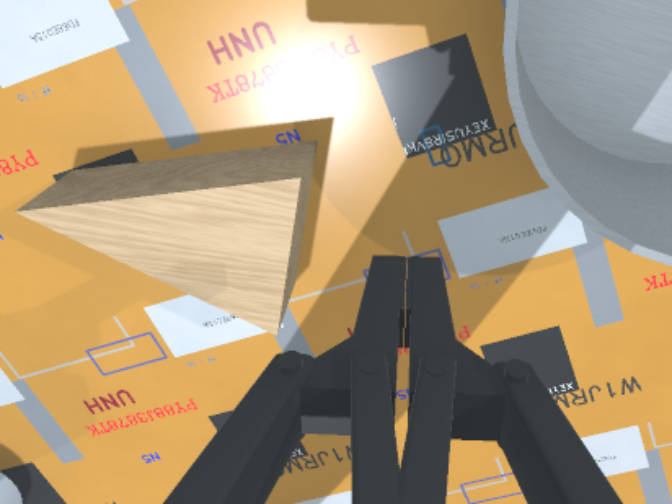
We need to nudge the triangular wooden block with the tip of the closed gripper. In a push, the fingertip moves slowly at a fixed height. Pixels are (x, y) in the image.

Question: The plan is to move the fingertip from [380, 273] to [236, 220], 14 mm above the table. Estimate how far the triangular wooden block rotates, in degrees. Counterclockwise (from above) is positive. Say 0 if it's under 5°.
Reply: 0
